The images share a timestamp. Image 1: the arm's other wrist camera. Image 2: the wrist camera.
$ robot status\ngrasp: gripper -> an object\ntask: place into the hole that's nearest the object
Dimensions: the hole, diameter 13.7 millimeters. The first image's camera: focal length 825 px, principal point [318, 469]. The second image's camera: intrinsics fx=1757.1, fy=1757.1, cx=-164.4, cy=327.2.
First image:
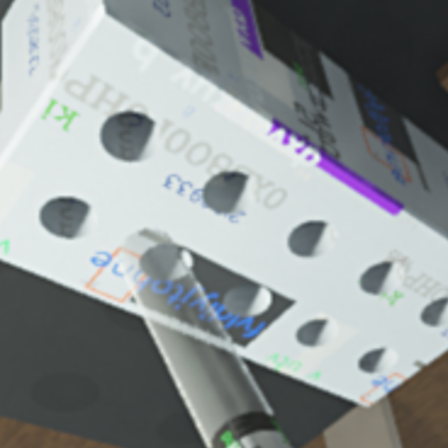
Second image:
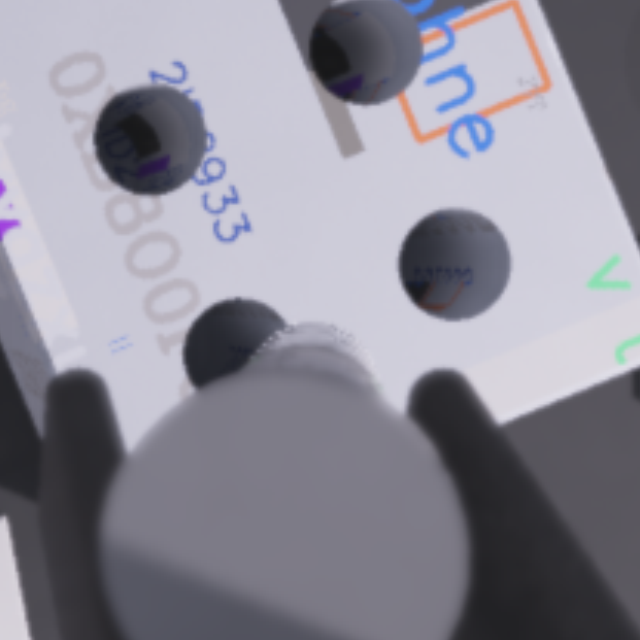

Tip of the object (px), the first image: [145, 252]
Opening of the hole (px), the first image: [130, 137]
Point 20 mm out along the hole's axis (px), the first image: [137, 199]
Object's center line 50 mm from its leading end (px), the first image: [237, 424]
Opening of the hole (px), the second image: [239, 354]
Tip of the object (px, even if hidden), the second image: [313, 380]
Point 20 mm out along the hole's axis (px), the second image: [281, 361]
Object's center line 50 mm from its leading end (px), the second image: [304, 425]
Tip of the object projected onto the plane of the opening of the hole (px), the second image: [229, 363]
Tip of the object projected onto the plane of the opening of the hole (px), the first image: [132, 131]
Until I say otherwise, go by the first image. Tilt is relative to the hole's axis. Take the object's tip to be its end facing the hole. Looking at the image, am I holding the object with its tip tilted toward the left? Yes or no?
Yes
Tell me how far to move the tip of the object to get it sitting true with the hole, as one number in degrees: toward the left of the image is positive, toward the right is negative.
-13°
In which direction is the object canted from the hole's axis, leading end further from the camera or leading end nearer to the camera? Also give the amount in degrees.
Further, 9 deg
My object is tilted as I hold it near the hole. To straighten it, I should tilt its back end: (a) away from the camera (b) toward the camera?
a
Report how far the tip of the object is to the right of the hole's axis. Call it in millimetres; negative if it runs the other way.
+0.4
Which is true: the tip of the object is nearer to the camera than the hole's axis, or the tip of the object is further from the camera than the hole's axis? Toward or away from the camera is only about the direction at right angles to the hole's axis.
Nearer
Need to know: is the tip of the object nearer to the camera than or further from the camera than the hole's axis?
Nearer
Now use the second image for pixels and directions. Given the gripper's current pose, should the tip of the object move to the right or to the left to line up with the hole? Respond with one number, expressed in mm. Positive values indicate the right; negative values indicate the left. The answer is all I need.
+1.1
